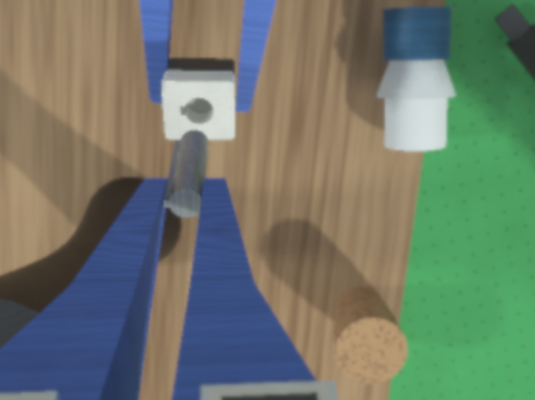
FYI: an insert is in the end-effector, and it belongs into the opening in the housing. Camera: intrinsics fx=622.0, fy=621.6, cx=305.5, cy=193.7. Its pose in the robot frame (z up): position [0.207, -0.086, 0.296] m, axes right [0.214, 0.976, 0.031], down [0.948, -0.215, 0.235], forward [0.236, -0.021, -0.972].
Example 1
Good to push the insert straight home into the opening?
Yes. It's lined up and straight, so slide it straight in.
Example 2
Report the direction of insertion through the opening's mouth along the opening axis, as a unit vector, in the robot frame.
[-0.30, 0.00, -0.95]
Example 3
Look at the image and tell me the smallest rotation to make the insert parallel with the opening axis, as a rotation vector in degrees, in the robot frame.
[0, 0, 0]
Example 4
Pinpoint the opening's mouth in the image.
(199, 111)
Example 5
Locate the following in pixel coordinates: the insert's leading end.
(194, 142)
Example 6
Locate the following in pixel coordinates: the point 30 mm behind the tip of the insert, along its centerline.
(187, 196)
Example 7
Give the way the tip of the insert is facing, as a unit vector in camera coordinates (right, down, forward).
[-0.09, -0.51, 0.85]
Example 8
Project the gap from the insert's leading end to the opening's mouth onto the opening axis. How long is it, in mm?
22.7 mm
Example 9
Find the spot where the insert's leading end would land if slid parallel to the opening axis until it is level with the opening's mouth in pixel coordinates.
(199, 111)
